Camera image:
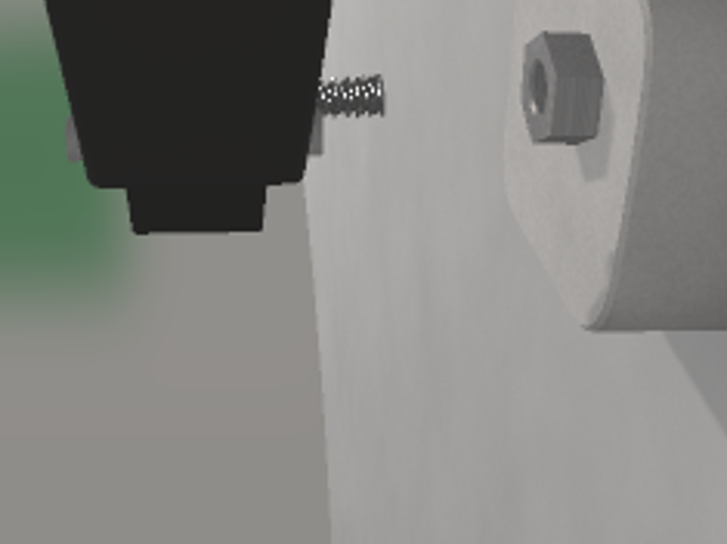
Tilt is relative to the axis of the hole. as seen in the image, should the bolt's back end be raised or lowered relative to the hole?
it should be raised.
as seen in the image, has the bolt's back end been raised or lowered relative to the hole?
it's been lowered.
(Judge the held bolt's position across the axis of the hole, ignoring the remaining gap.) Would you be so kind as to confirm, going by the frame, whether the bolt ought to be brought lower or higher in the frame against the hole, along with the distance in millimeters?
Higher, 1.2 mm
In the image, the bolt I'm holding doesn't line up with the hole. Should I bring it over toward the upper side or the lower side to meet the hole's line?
upper
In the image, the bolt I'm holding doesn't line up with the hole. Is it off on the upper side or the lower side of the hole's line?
lower
